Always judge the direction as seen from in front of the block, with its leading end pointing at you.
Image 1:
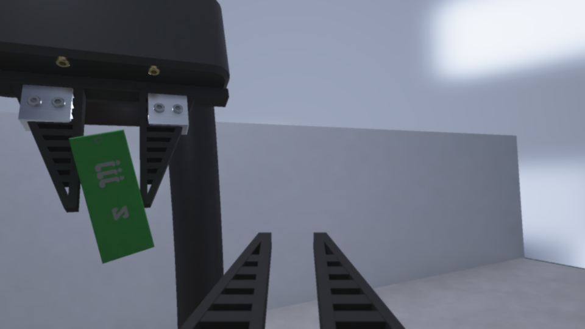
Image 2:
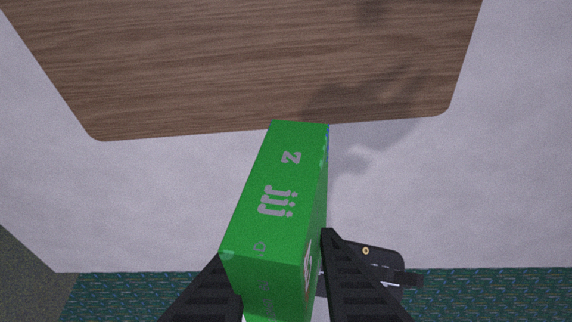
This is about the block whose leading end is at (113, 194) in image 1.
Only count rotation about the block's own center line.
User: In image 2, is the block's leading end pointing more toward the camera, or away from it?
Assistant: Away
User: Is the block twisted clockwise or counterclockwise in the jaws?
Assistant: Counterclockwise
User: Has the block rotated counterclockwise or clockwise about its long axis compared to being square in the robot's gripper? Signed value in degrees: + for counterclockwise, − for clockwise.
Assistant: 13
